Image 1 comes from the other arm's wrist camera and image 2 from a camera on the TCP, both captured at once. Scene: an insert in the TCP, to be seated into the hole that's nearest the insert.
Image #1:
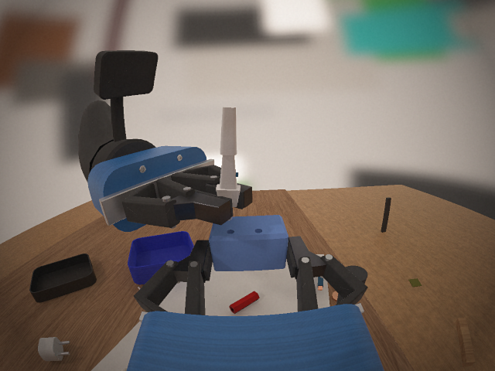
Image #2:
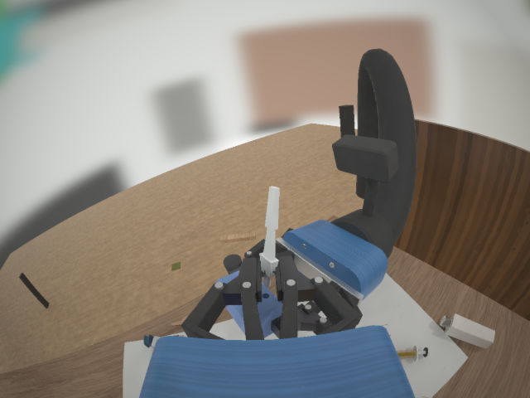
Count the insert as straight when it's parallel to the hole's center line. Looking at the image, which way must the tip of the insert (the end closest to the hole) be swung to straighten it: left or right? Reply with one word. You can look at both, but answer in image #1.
right
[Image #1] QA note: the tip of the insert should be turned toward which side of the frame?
Right
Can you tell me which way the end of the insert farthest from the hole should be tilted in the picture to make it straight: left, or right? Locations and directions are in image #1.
Left
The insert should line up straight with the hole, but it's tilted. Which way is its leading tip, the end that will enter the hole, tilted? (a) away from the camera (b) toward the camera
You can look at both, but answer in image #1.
a
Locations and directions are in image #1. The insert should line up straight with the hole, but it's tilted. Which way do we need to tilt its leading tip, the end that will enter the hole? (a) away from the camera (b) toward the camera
b
